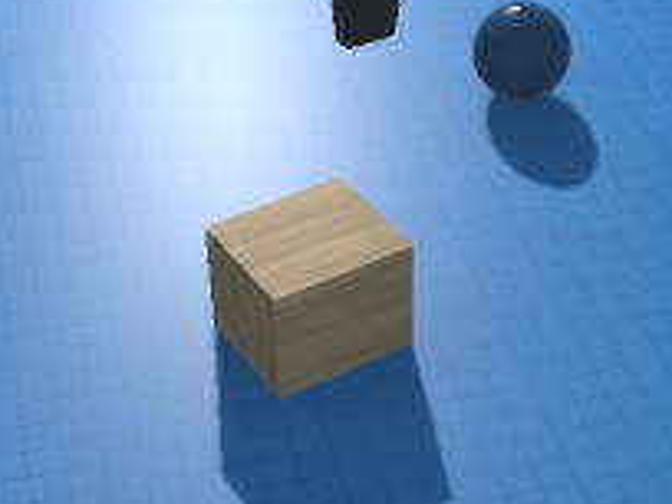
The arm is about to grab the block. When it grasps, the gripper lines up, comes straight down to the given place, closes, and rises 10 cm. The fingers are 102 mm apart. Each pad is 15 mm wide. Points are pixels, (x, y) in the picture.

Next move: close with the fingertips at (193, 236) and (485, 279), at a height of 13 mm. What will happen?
It slips out as the fingers close.
